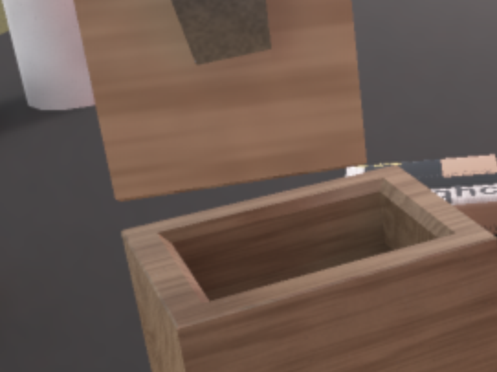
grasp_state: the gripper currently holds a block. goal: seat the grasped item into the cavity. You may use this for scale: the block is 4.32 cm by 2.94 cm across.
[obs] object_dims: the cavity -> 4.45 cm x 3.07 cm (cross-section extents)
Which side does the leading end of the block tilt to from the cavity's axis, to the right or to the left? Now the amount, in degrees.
1° left

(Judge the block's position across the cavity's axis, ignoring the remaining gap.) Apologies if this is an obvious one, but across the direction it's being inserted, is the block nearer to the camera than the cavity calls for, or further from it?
further

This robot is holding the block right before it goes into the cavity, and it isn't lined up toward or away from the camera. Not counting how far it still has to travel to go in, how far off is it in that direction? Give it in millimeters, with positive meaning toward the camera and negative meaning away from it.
-2.8 mm

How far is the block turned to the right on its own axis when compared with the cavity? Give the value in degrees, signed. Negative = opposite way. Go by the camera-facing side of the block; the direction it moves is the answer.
-12

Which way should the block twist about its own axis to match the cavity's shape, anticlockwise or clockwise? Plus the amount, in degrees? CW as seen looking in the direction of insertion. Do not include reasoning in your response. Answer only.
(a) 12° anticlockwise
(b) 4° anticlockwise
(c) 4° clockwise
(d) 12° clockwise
a

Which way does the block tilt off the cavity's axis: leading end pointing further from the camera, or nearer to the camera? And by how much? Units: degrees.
2° further

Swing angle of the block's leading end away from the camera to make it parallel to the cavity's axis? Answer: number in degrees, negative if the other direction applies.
-2

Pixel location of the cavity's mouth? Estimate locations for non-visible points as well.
(303,233)

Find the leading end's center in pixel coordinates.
(237,154)

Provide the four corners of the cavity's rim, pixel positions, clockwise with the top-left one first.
(169,233), (378,182), (442,232), (210,295)

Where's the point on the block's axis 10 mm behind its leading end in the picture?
(230,104)

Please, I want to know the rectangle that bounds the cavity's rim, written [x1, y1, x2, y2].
[169, 182, 442, 295]

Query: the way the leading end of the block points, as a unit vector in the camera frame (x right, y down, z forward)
[0.04, 0.90, 0.44]

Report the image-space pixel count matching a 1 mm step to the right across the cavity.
5.3

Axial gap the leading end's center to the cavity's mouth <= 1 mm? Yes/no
No

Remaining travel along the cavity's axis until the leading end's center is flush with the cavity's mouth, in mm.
16.6 mm

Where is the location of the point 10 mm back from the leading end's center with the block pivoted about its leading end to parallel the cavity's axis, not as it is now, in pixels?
(229,103)

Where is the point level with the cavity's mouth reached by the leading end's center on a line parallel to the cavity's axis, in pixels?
(251,235)
